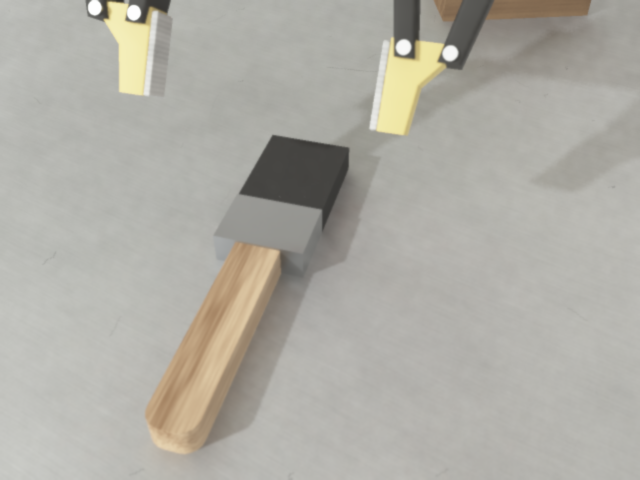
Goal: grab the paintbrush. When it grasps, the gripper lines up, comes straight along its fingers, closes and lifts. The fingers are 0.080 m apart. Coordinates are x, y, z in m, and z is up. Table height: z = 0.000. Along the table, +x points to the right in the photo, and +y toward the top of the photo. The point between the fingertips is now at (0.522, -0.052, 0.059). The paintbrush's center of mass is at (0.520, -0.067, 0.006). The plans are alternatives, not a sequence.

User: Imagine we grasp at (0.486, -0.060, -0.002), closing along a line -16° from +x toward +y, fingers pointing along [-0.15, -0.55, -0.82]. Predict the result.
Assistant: A finger hits the paintbrush on the way in.

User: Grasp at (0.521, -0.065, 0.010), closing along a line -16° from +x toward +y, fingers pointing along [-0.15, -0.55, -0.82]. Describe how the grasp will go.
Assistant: It's held firmly, and lifts cleanly.

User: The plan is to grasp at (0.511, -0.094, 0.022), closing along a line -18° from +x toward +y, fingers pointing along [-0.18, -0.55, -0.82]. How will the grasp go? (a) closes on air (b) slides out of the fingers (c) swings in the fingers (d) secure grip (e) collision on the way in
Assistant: a

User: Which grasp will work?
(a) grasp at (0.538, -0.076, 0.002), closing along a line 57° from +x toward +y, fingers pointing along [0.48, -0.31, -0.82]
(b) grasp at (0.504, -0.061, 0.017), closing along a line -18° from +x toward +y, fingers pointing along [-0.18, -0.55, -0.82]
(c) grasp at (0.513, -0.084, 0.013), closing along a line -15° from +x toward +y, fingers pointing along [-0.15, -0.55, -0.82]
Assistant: (c)

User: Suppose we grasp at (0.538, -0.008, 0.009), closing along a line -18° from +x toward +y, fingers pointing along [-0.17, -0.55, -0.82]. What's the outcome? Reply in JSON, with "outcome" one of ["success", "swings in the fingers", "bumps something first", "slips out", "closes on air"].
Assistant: {"outcome": "success"}

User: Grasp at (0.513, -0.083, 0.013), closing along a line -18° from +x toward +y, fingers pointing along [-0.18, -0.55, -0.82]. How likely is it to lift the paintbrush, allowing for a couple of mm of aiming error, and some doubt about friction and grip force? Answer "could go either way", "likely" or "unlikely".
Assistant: could go either way

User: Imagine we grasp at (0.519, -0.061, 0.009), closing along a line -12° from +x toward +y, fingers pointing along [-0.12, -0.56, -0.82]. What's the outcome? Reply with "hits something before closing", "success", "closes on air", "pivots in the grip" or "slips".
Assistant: success
